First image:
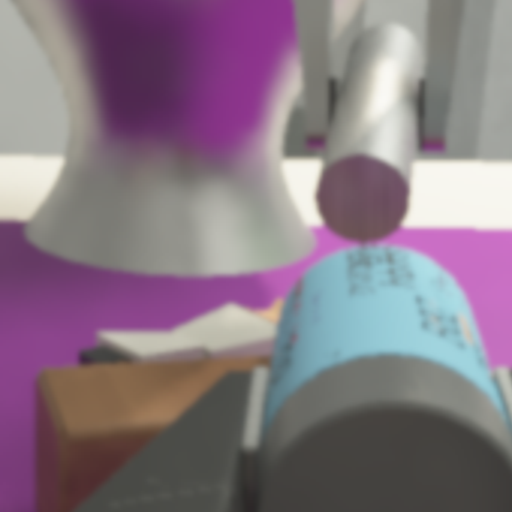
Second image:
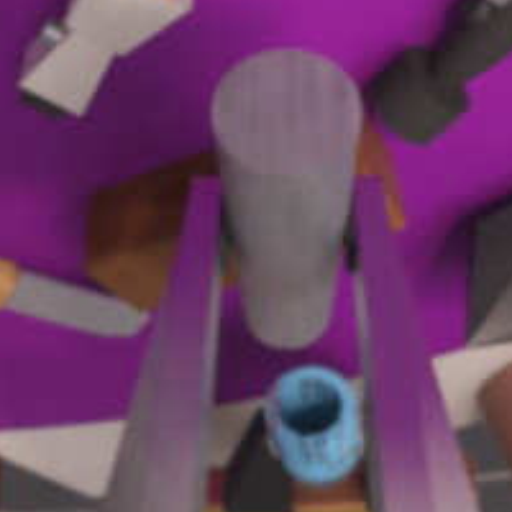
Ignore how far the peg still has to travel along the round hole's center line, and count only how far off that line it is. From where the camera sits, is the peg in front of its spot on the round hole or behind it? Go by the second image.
in front

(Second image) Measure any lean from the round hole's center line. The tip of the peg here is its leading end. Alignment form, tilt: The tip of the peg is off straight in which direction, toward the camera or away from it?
The tip is off straight by 11° away from the camera.

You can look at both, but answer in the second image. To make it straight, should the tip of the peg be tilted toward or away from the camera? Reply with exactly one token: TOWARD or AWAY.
TOWARD

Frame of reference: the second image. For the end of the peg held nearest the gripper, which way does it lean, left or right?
right

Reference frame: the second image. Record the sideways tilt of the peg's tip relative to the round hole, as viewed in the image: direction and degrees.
Left, 3°

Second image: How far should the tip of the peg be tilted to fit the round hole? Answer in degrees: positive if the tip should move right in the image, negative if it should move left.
+3°
